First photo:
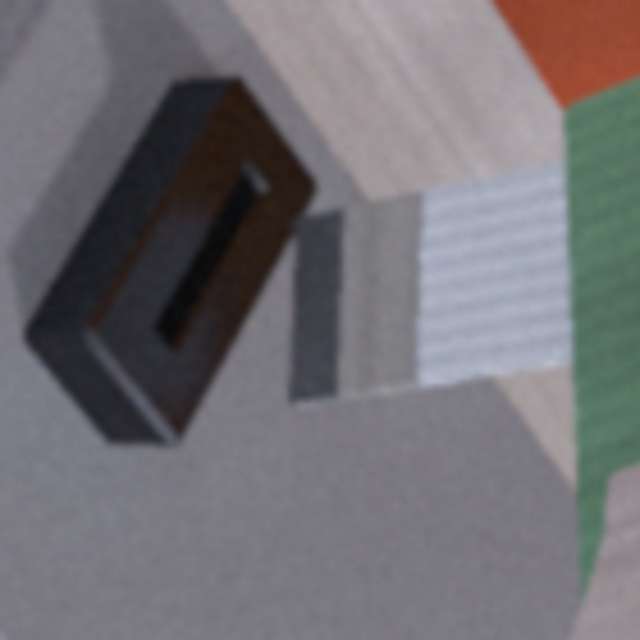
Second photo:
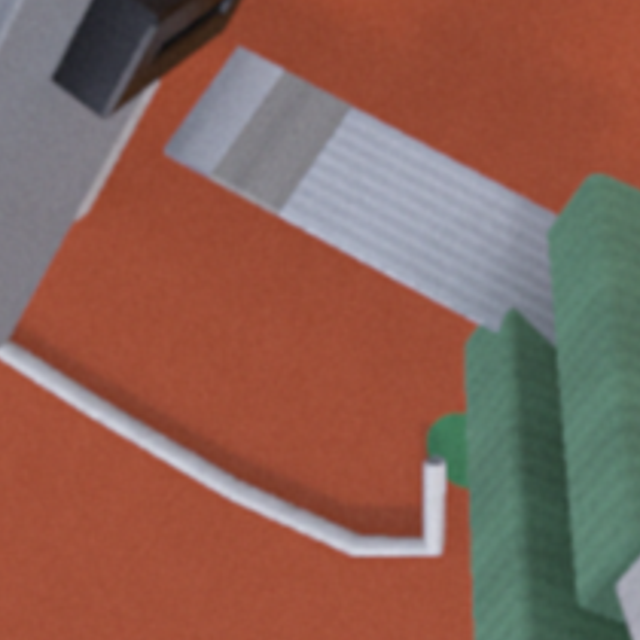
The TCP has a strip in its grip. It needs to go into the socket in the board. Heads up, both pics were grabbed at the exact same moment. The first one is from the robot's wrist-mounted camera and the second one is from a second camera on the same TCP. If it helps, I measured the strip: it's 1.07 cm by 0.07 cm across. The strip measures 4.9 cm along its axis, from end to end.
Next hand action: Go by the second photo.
Tilt the strip's tail end 8 degrees toward the bottom of the picture and 5 degrees to the far side, pivoting on its leading end. Turn it 30 degrees clockwise, as seen from its tail end. Shift the strip 0.004 m toward the top of the picture and 0.002 m to the near side. Then slide it straight in.
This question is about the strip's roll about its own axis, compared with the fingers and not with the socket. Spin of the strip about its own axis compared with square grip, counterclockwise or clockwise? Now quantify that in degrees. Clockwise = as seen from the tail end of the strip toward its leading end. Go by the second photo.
30 degrees counterclockwise
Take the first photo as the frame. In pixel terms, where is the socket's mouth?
(212, 257)
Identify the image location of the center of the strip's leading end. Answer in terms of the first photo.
(296, 311)
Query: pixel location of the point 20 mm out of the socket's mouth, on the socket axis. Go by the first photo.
(503, 247)
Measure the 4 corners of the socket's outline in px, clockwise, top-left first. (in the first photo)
(247, 167), (264, 190), (175, 350), (157, 327)
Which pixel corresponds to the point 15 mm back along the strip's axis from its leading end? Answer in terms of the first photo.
(490, 274)
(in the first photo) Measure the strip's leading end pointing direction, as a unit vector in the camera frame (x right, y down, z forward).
[-0.71, 0.18, 0.68]
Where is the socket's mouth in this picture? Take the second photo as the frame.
(194, 27)
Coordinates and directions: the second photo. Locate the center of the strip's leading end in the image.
(201, 99)
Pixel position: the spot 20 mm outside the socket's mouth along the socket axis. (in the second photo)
(410, 188)
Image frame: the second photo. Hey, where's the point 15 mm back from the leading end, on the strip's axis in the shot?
(374, 191)
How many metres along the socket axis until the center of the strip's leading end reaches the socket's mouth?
0.003 m
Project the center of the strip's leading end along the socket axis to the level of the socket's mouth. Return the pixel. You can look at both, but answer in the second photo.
(168, 74)
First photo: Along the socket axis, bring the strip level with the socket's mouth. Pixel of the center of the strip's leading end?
(253, 312)
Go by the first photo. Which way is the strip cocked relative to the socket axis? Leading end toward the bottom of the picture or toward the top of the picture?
Down
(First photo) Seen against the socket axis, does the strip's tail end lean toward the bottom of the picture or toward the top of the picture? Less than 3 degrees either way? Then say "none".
Up
